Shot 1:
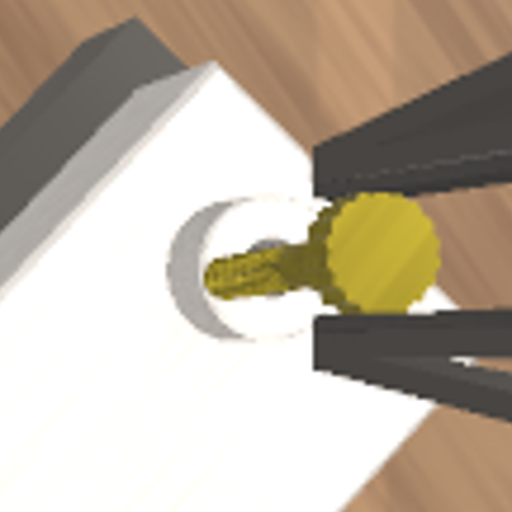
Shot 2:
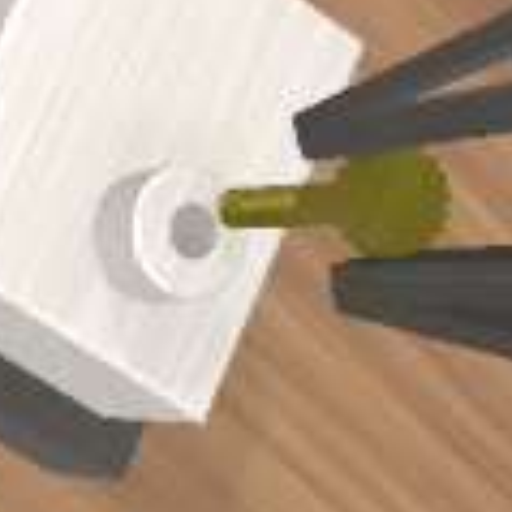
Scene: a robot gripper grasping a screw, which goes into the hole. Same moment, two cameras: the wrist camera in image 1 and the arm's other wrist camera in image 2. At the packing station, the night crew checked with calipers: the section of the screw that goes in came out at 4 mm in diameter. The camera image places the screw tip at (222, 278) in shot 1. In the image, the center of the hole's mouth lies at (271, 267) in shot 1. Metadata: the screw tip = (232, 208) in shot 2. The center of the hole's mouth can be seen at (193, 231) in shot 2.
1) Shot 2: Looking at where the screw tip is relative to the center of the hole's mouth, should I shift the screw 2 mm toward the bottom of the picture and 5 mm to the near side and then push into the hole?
Not yet. Tilt the screw's tail end 3° toward the top of the picture and 4° to the far side, pivoting on its tip. Then make that move, and push it straight in.
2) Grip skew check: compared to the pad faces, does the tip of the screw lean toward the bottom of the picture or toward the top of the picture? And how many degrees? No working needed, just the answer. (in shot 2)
up, 2°
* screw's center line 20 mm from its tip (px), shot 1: (357, 257)
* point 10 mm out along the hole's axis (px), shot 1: (329, 262)
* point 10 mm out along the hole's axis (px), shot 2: (262, 222)
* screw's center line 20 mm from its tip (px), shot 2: (375, 201)
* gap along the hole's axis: 0 mm
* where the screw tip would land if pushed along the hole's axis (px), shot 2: (230, 209)
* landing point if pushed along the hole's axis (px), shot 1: (220, 278)
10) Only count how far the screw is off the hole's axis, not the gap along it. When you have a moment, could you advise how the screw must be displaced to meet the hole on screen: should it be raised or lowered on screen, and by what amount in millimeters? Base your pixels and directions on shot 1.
Raised, 1 mm
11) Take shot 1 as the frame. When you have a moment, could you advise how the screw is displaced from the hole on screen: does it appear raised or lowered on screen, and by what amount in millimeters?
Lowered, 1 mm
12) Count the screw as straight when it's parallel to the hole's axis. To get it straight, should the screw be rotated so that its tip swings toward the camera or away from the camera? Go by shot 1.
Away from the camera
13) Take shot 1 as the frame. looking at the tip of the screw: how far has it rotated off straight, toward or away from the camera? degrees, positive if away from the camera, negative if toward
-4°
